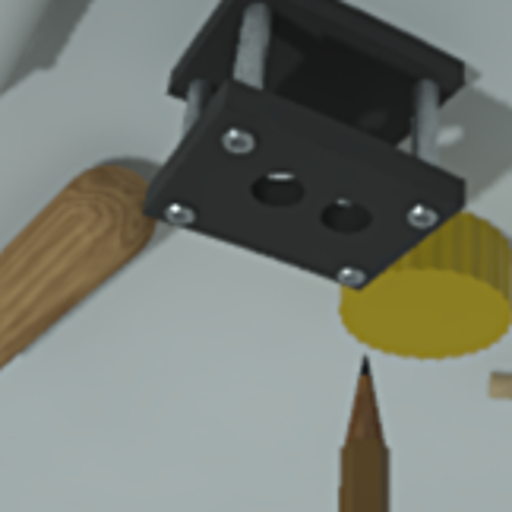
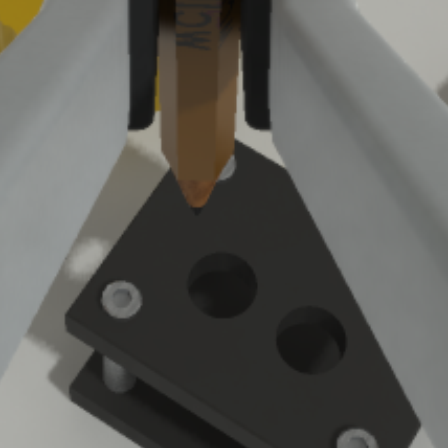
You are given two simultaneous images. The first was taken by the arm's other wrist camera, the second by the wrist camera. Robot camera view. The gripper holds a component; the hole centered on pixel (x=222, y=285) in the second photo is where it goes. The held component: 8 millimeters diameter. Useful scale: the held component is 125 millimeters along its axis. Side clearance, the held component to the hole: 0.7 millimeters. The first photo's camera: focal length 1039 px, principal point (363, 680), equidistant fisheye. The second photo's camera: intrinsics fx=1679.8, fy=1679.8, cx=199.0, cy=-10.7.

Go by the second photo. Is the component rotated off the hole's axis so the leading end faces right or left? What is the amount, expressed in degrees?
Right, 2°
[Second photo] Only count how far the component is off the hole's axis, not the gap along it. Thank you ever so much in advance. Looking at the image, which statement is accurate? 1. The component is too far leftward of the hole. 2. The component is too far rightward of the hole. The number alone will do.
1
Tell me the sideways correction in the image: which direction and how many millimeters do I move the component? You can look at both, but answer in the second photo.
Right, 4.5 mm
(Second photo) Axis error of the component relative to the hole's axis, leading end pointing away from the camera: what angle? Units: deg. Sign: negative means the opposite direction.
+1
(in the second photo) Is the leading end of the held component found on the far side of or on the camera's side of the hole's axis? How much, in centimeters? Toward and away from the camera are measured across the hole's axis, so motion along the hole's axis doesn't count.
Camera's side, 0.33 cm
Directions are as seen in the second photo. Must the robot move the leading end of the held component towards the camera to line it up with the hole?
No
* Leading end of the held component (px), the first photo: (365, 356)
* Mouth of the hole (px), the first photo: (346, 217)
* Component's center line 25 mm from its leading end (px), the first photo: (364, 495)
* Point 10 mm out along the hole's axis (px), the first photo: (343, 262)
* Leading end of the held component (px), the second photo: (196, 212)
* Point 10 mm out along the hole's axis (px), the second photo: (226, 257)
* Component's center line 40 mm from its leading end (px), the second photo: (198, 52)
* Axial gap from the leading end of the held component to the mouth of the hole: 3.07 cm
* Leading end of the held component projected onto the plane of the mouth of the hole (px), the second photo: (186, 303)
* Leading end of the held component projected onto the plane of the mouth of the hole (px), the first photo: (373, 210)
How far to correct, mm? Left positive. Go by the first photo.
4.8 mm
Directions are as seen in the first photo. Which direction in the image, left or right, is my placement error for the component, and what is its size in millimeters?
Right, 4.8 mm
